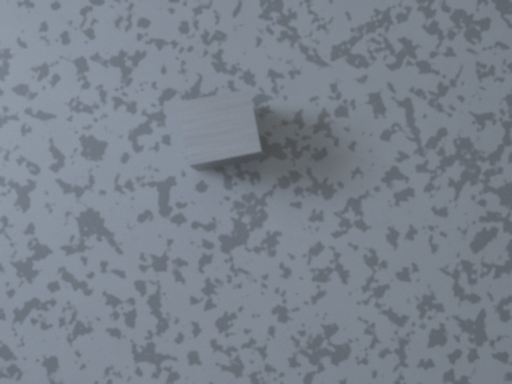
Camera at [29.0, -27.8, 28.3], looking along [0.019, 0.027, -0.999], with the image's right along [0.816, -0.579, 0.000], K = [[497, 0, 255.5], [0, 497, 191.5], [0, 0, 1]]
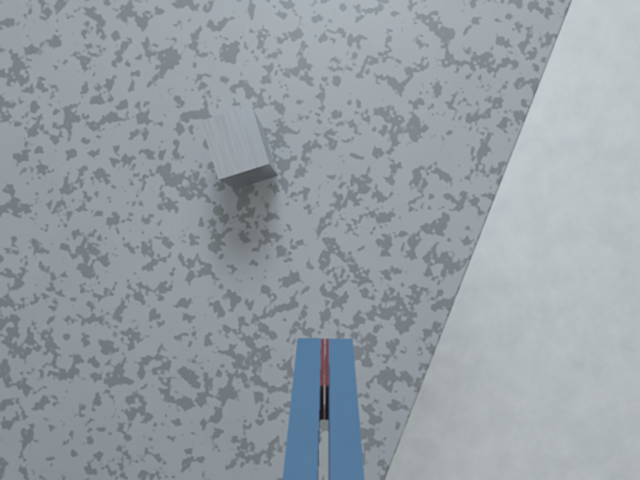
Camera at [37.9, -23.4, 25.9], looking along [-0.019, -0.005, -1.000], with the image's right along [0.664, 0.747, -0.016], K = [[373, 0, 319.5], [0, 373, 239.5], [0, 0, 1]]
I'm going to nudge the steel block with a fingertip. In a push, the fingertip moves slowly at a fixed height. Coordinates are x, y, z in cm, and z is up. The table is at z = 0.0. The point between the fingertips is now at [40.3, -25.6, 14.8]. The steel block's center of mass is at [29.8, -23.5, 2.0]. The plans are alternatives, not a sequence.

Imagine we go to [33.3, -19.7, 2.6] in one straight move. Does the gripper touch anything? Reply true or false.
false

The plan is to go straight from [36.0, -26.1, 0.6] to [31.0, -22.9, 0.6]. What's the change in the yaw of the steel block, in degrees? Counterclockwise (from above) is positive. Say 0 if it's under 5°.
14

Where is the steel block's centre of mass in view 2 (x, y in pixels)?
[242, 150]

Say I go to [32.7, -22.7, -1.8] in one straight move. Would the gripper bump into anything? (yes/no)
yes

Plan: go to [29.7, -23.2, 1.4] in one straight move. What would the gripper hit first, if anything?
The steel block

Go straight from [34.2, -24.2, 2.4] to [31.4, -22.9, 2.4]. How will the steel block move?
It slides, and turns counterclockwise by about 15° (seen from above).

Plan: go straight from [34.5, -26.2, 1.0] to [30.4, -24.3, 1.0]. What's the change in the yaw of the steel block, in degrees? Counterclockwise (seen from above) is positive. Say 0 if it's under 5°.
-18

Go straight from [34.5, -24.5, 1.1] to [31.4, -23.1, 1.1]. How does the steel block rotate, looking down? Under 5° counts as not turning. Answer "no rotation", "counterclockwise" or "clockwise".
counterclockwise
